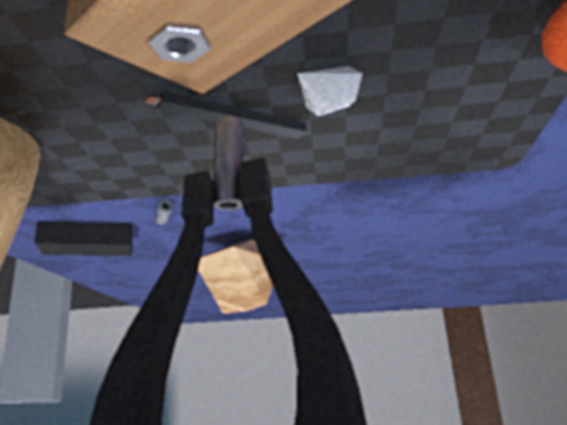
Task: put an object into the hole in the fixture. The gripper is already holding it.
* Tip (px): (228, 123)
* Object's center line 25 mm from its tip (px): (228, 200)
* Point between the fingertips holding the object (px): (227, 174)
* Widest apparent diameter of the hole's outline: 30 px
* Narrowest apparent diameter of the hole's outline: 18 px
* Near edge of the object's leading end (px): (229, 116)
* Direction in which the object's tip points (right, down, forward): [0.01, -0.90, 0.43]
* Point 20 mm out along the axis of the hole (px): (178, 102)
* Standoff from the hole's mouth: 24.8 mm
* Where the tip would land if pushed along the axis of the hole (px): (227, 54)
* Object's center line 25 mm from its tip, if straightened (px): (230, 201)
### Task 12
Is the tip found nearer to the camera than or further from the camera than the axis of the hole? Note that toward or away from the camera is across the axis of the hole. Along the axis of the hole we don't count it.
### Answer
Further
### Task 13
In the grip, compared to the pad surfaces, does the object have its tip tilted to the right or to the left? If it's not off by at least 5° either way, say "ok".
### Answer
Right
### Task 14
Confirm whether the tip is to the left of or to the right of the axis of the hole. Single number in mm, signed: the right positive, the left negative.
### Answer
15.0
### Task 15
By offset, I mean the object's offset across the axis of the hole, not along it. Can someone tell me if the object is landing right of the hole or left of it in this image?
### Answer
It's landing right of it.
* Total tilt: 1.7°
